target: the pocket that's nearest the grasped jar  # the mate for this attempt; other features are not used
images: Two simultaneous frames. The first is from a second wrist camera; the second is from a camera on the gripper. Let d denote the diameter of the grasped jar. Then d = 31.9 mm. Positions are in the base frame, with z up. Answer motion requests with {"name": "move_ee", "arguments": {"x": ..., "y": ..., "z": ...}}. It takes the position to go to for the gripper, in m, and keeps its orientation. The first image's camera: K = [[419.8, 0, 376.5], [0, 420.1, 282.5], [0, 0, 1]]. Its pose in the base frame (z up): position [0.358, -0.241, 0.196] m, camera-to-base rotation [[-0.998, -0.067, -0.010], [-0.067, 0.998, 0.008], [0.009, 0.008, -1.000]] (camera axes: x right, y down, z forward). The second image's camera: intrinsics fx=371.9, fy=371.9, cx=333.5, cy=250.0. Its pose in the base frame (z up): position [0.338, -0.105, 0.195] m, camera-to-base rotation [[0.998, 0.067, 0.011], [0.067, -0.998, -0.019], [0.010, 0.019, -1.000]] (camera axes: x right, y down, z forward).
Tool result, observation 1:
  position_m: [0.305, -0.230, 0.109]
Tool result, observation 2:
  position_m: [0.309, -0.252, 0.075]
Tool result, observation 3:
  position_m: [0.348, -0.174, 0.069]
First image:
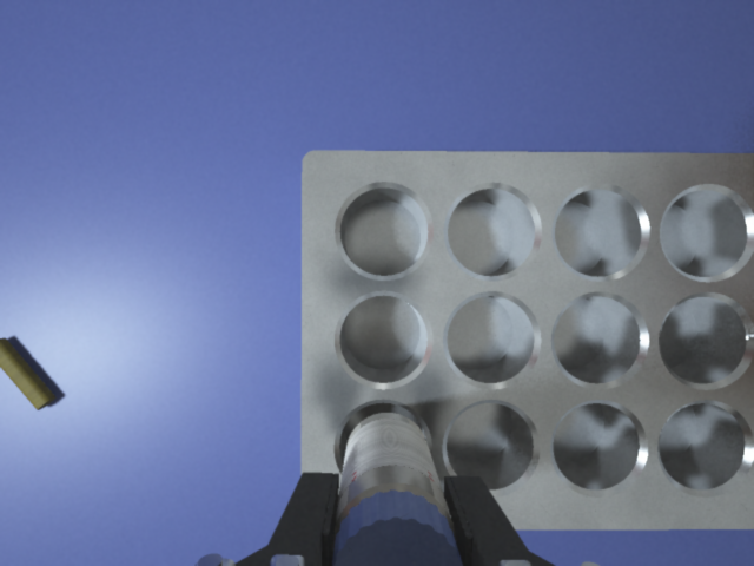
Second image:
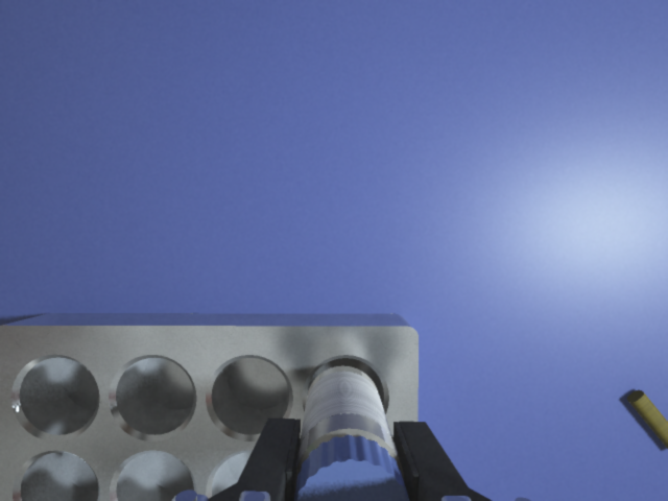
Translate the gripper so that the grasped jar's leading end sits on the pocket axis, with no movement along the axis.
{"name": "move_ee", "arguments": {"x": 0.349, "y": -0.174, "z": 0.069}}
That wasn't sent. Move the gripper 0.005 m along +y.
{"name": "move_ee", "arguments": {"x": 0.348, "y": -0.169, "z": 0.069}}
